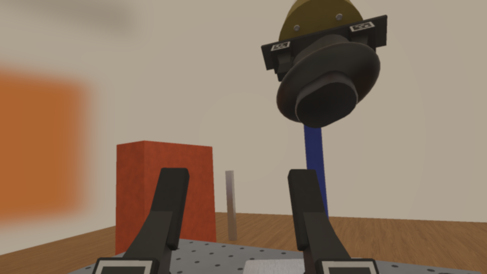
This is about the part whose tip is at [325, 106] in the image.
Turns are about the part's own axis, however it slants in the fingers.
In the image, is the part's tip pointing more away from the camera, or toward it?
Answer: toward

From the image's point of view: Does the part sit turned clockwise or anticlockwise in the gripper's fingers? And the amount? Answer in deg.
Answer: anticlockwise, 23.2°

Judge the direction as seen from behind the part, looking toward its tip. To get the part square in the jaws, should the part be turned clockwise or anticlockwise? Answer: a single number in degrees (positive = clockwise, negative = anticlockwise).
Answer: -23.2

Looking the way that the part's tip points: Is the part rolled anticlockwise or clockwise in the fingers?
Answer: clockwise
